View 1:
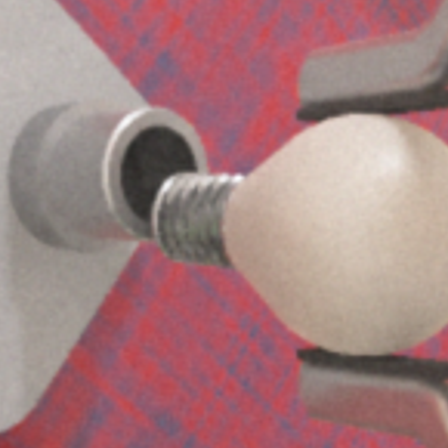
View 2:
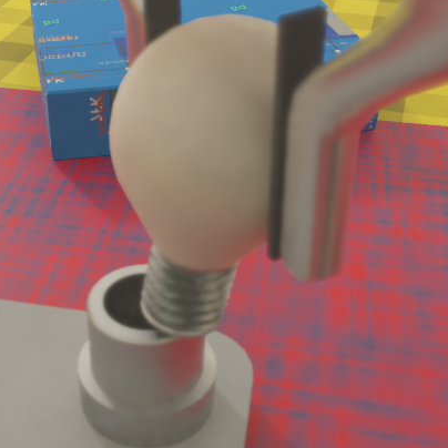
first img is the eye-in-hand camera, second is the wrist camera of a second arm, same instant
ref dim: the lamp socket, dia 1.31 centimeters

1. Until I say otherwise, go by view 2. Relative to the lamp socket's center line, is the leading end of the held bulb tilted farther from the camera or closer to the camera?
Closer
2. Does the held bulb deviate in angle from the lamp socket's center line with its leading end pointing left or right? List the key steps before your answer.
Leading end at [180, 311]
30 mm back along its center line: [227, 118]
If it were straight, that would be at [188, 119]
The difference has a component of 40.1 px right
At about 8.57 px/mm, that's 40.1 / 8.57 = 4.7 mm
Its rear end leans asin(4.7 / 30) = 9° that way, so its leading end points left
Answer: Left
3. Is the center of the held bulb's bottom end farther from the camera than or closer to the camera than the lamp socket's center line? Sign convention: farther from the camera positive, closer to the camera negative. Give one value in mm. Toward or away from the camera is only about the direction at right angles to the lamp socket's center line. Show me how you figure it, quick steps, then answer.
View 2: leading end at [180, 311], lamp socket at [146, 300]
View 1: leading end at [179, 217], lamp socket at [160, 175]
Let g be the gap along the axis, d the offset away from view 2's camera, and s the offset to the right in view 2
s ≈ 4.9 mm
In view 2 it looks -1.6 mm out along the axis: 0.76 g + 0.65 d - 0.02 s = -1.6
In view 1 it looks 5.5 mm across the axis (down is positive): -0.86 d + 0.52 s = 5.5
Solving: g = 1.0 mm, d = -3.4 mm
Answer: -3.4
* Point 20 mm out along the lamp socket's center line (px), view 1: [271, 174]
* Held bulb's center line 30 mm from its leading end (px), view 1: [383, 236]
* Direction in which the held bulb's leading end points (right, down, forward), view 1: [-0.72, -0.08, 0.69]
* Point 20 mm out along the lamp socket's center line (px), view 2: [146, 183]
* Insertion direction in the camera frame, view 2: [0.02, 0.77, 0.63]
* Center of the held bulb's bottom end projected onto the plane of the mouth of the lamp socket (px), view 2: [180, 316]
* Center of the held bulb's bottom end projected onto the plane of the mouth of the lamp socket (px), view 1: [174, 216]
